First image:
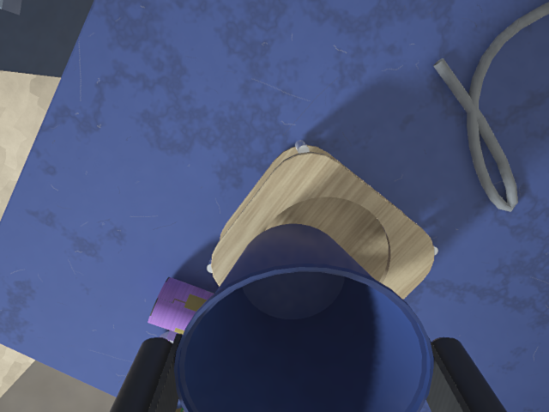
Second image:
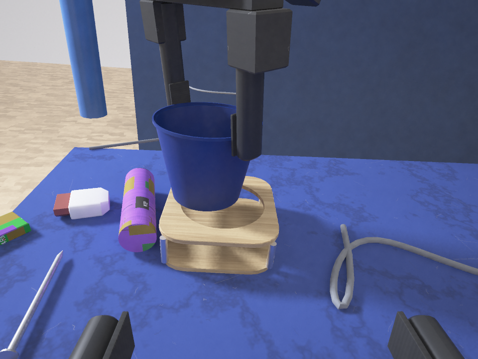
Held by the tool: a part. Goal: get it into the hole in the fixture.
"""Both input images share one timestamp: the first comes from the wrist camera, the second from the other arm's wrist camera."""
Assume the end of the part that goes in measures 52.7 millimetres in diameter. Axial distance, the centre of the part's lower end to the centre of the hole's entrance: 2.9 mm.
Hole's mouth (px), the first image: [323, 261]
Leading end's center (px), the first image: [292, 274]
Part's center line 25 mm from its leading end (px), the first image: [295, 306]
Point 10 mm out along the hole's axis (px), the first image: [326, 271]
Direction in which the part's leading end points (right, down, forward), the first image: [0.00, -0.31, 0.95]
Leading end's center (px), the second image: [206, 192]
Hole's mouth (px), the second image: [222, 202]
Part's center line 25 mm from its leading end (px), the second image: [207, 164]
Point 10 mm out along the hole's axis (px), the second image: [223, 191]
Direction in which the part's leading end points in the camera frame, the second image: [-0.07, 0.86, 0.50]
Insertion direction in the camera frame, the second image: [-0.07, 0.86, 0.50]
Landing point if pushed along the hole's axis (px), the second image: [206, 195]
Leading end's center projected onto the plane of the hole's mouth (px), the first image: [291, 271]
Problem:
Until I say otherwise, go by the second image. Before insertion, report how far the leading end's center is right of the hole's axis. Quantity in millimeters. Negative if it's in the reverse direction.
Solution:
-13.3
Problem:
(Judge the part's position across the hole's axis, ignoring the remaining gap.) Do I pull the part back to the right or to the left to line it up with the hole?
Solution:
right
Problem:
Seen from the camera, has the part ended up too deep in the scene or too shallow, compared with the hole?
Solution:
Too deep
